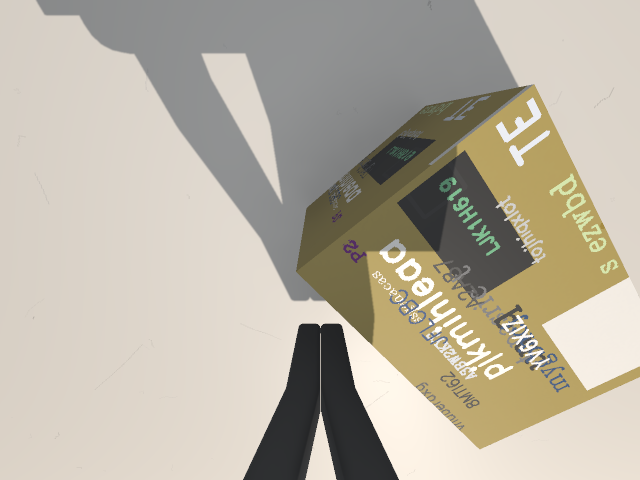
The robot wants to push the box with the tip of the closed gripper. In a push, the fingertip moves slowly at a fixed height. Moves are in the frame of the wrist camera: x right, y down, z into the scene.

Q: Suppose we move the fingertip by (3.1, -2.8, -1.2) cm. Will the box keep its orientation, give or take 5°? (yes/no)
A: yes
